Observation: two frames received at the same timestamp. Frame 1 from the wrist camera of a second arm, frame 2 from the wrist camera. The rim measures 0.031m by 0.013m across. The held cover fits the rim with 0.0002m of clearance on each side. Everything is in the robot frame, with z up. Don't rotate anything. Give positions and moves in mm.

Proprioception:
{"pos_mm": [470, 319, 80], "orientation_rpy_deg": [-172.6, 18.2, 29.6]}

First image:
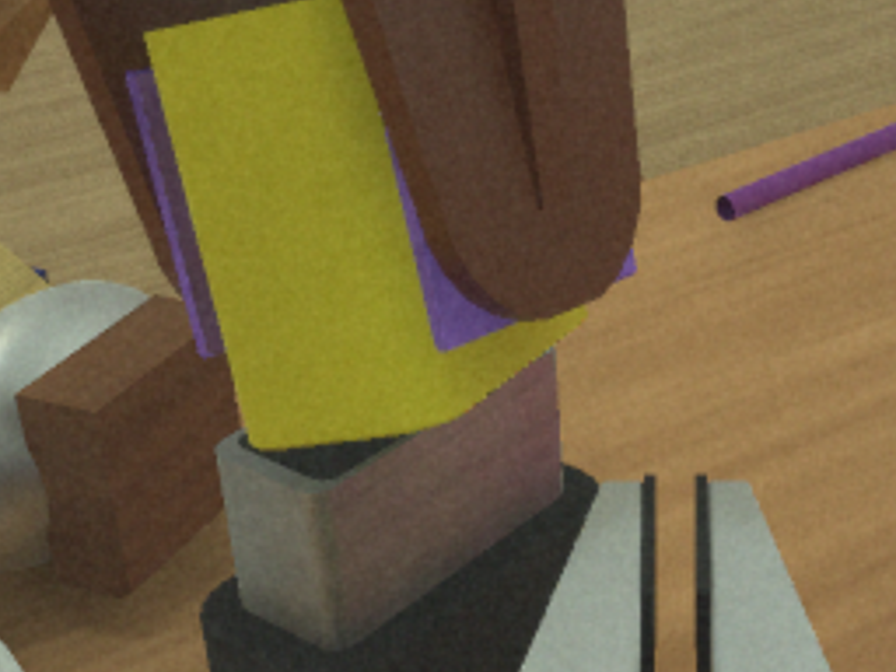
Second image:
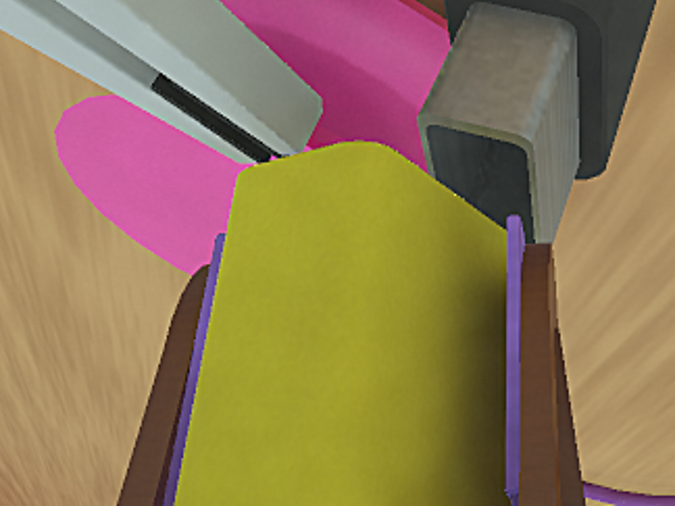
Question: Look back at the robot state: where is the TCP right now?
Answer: [470, 319, 80]
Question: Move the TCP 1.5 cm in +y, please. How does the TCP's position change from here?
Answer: [0, 15, 0]
